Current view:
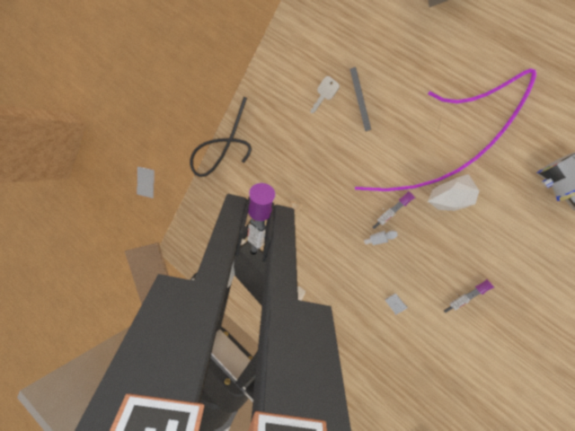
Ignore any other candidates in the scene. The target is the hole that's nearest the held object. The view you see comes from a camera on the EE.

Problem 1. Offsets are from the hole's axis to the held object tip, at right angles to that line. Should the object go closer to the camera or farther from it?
Farther

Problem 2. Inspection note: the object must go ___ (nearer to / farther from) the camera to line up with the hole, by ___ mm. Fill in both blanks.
Farther from, 7.6 mm
